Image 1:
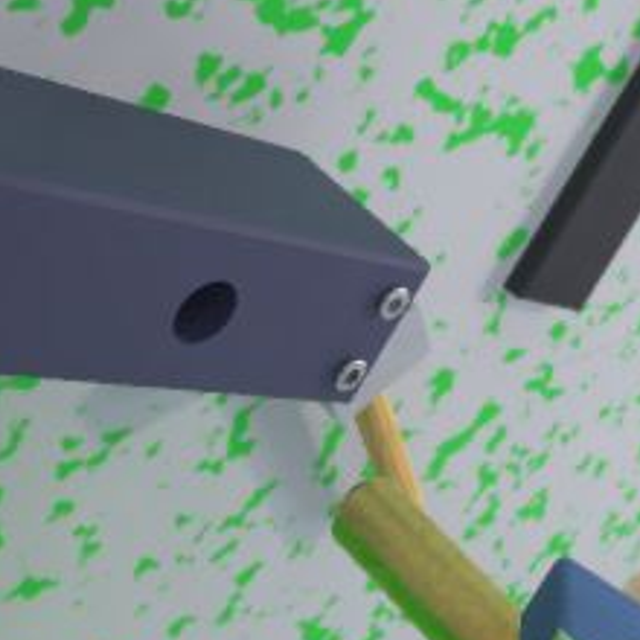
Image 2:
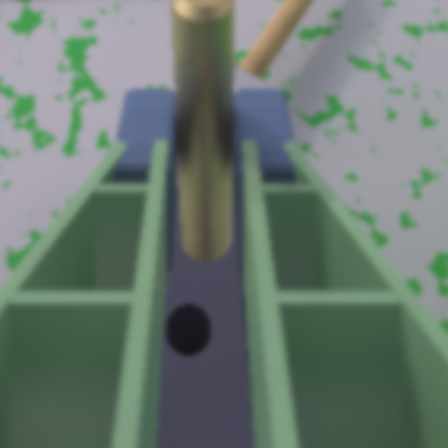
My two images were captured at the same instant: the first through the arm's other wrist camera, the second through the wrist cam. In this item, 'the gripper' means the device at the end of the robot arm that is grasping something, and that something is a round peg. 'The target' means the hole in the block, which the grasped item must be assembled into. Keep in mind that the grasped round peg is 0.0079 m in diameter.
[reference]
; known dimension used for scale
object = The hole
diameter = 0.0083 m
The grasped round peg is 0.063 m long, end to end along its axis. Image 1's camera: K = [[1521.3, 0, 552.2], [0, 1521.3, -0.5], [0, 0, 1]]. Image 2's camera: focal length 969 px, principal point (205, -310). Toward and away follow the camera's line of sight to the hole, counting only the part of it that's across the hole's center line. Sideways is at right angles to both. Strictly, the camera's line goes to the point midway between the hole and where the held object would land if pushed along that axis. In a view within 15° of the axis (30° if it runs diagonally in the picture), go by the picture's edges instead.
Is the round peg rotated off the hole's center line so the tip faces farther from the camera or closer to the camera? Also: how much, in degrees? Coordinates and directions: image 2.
0°
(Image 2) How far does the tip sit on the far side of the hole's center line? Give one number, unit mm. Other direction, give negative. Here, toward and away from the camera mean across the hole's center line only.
2
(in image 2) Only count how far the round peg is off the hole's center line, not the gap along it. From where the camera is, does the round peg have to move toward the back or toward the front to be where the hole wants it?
front
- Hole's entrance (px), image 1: (205, 312)
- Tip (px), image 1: (356, 502)
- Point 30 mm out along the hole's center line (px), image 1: (369, 483)
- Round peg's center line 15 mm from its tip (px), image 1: (452, 602)
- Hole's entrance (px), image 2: (188, 329)
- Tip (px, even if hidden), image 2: (206, 239)
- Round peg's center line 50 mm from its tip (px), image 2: (203, 52)
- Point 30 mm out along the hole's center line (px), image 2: (186, 248)
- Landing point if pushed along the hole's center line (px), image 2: (206, 317)
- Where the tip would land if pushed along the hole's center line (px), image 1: (202, 338)
